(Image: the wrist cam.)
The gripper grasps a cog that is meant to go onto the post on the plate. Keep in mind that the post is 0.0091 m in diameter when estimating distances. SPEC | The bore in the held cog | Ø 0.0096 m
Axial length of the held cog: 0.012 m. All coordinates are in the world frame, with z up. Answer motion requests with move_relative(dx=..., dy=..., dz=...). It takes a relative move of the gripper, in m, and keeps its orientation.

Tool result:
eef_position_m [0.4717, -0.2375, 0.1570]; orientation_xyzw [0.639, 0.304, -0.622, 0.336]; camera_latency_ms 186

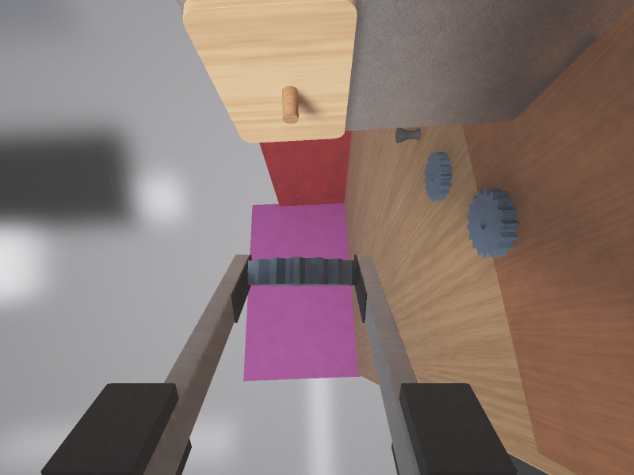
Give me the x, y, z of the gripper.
[0.4717, -0.2375, 0.1570]
